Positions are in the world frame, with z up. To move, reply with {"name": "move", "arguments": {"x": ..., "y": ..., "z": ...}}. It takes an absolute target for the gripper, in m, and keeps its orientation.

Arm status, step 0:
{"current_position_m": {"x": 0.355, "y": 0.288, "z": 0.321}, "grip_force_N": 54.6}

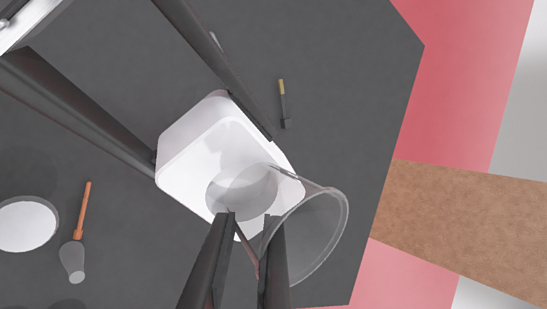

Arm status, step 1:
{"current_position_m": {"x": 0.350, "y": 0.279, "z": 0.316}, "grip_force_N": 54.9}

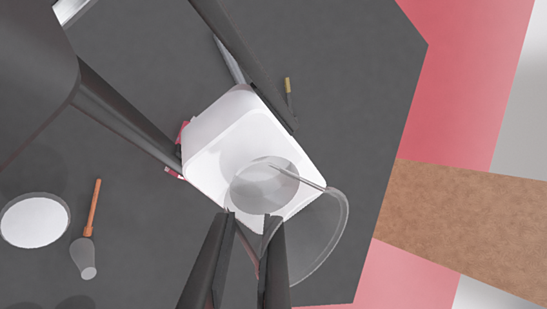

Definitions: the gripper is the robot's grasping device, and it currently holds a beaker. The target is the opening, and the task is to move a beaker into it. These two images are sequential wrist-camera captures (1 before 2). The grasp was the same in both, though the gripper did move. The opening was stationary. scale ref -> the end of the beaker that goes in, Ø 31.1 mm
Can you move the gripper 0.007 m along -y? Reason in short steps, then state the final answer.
Now at {"x": 0.350, "y": 0.279, "z": 0.316}
Move by {"x": 0.000, "y": -0.007, "z": 0.000}
x: 0.350 + 0.000 = 0.350
y: 0.279 - 0.007 = 0.272
z: 0.316 + 0.000 = 0.316
Answer: {"name": "move", "arguments": {"x": 0.350, "y": 0.272, "z": 0.316}}
